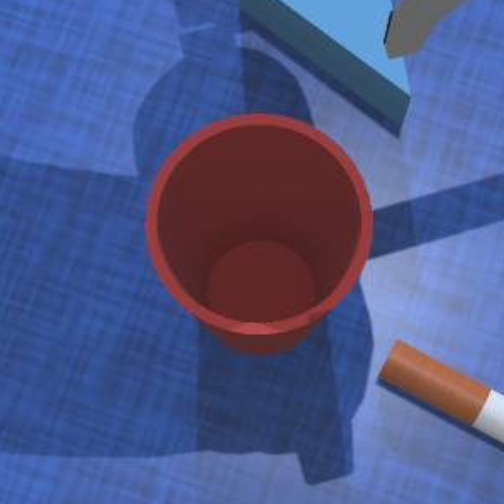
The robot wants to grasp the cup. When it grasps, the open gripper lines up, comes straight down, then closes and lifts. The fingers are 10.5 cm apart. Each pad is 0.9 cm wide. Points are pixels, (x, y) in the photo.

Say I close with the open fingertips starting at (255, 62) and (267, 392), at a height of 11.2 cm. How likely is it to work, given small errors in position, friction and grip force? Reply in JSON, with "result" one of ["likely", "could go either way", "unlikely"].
{"result": "could go either way"}
